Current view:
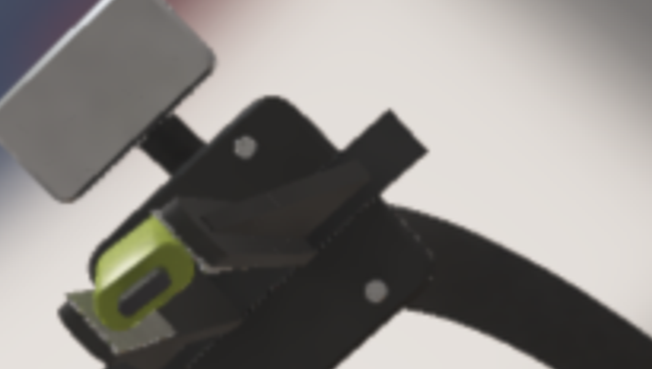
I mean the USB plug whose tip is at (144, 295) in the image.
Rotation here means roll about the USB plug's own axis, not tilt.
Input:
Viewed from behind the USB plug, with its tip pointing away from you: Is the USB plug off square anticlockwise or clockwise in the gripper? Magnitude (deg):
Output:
6° anticlockwise
